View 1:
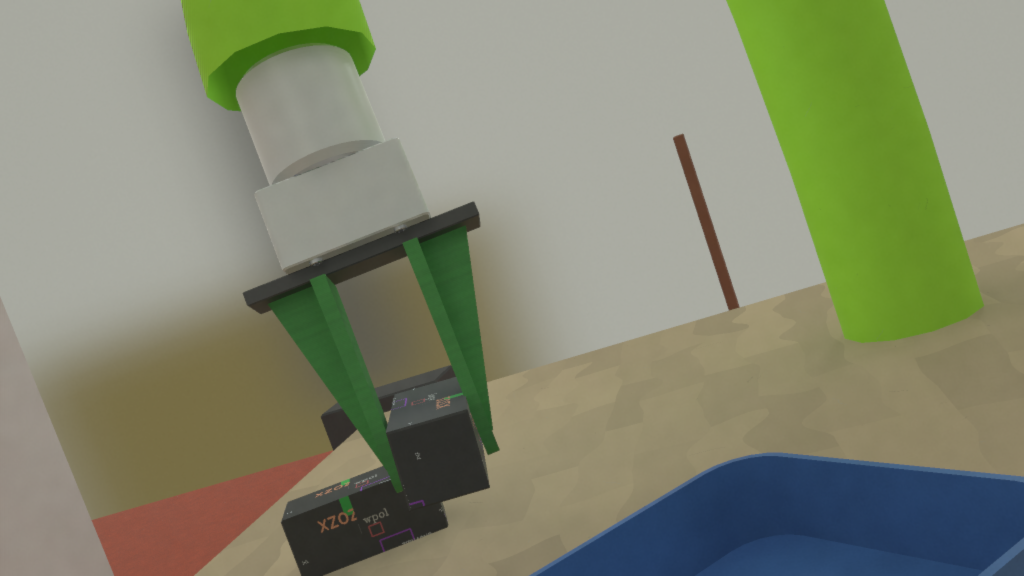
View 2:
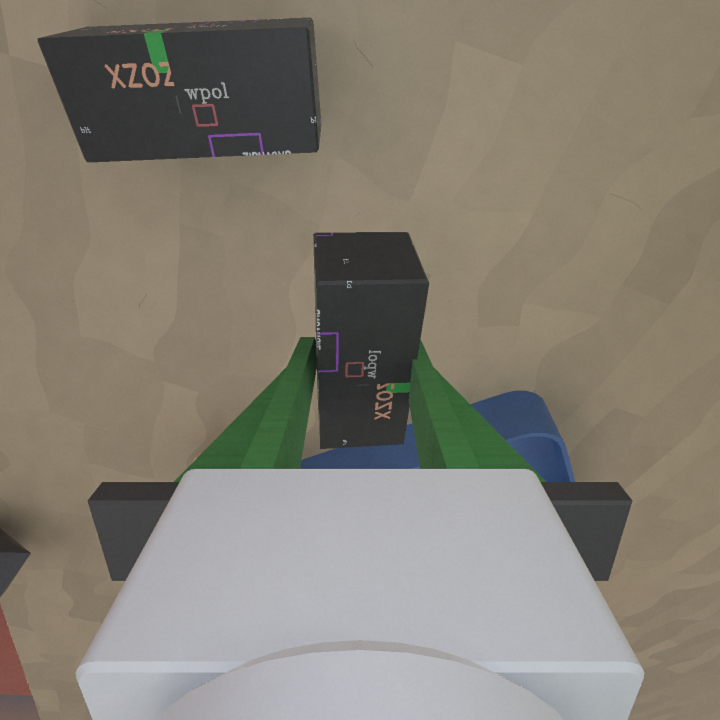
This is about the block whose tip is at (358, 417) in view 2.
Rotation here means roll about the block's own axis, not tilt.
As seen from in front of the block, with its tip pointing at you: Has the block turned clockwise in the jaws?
yes

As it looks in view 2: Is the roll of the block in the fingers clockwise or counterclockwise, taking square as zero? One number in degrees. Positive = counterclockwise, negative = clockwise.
5.9

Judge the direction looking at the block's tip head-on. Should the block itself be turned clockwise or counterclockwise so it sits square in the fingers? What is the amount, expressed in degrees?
5.9° counterclockwise

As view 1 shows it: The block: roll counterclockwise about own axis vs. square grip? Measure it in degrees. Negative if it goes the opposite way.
-5.9
